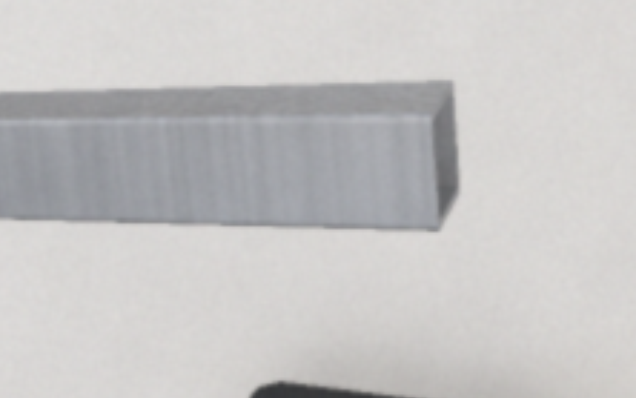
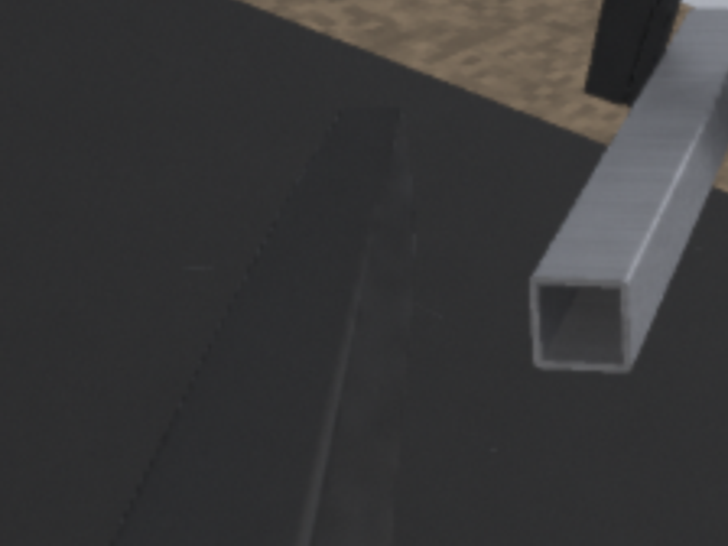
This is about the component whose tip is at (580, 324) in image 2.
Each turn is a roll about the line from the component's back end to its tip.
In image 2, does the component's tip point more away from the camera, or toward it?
Toward
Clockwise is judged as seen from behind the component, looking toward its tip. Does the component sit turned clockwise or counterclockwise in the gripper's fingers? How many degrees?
Clockwise, 18.3°
